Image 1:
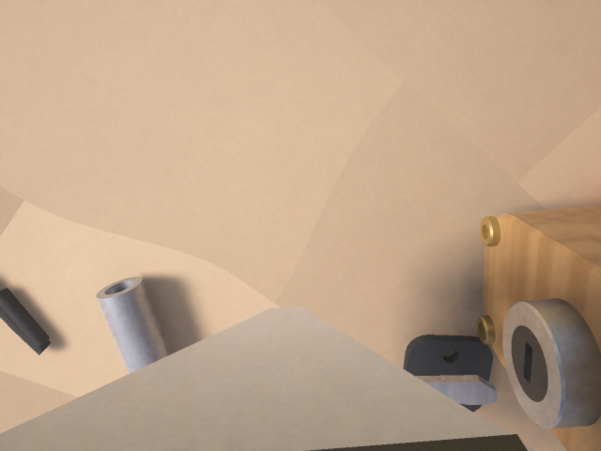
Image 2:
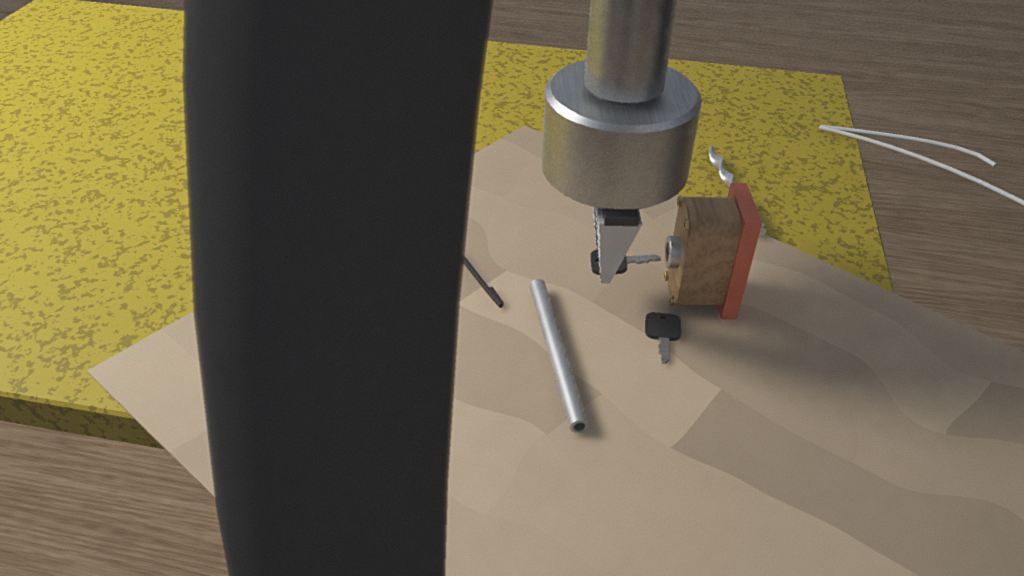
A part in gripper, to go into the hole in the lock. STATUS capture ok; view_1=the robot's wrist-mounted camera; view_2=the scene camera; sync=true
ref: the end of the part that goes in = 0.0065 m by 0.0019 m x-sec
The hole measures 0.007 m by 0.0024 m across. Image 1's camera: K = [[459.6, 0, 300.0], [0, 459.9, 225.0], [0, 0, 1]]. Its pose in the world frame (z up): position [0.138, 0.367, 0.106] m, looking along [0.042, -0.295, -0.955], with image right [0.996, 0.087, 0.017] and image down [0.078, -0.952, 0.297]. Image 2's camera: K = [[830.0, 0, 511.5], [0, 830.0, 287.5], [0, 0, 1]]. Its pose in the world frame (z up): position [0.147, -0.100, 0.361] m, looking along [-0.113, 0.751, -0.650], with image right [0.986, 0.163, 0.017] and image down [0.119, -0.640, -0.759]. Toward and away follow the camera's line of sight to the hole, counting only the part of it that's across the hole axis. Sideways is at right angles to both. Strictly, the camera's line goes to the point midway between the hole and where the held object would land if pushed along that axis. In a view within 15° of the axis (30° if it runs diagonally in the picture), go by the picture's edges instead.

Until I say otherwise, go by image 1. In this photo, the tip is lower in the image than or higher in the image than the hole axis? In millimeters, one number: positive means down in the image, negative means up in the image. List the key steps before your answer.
Tip at [495, 393], hole at [528, 362]
Gap along the axis ≈ 5.0 mm
Pushed straight in, it lands at [524, 391]
Its miss has a component of 28.6 px down in the image
Scale that way ≈ 6.26 px/mm
Offset = 28.6 / 6.26 = 4.6 mm
=> 4.6

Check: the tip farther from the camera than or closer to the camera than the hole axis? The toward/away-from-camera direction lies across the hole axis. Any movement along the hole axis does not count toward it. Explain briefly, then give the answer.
Image 1: tip at [495, 393], hole at [528, 362]
Image 2: tip at [660, 258], hole at [667, 252]
Let g be the gap along the axis, d the offset away from image 1's camera, and s the offset downward in image 1
s ≈ 4.6 mm
In image 1 it looks 6.2 mm out along the axis: 0.92 g + 0.4 d - 0.01 s = 6.2
In image 2 it looks 4.2 mm across the axis (down is positive): 1.0 d + 0.01 s = 4.2
Solving: g = 5.0 mm, d = 4.2 mm
=> Farther

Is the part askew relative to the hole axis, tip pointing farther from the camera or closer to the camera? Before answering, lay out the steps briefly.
Tip at [495, 393]
10 mm back along its center line: [437, 394]
If it were straight, that would be at [438, 398]
The difference has a component of 0.9 px farther from the camera
At about 1.39 px/mm, that's 0.9 / 1.39 = 0.6 mm
Its rear end leans asin(0.6 / 10) = 3° that way, so its tip points closer to the camera
=> Closer

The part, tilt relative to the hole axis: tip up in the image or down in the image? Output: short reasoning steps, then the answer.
Tip at [495, 393]
10 mm back along its center line: [437, 394]
If it were straight, that would be at [438, 398]
The difference has a component of 3.6 px up in the image
At about 6.14 px/mm, that's 3.6 / 6.14 = 0.6 mm
Its rear end leans asin(0.6 / 10) = 3° that way, so its tip points down in the image
=> Down

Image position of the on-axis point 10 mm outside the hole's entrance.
[469, 367]

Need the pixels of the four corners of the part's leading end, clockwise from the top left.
[494, 385], [497, 392], [497, 402], [493, 394]

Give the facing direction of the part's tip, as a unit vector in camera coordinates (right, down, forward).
[0.99, -0.05, -0.09]

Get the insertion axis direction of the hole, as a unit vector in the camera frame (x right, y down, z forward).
[1.00, -0.08, -0.01]

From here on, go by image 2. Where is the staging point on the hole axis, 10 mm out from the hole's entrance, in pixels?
[651, 251]

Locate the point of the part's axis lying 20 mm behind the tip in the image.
[628, 260]

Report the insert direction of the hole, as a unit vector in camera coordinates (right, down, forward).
[1.00, 0.01, 0.01]

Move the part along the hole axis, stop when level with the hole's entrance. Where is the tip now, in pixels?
[668, 258]

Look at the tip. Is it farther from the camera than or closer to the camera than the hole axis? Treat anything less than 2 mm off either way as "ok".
Closer

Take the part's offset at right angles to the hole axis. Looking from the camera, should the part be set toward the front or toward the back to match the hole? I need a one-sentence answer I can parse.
It should be set toward the back.
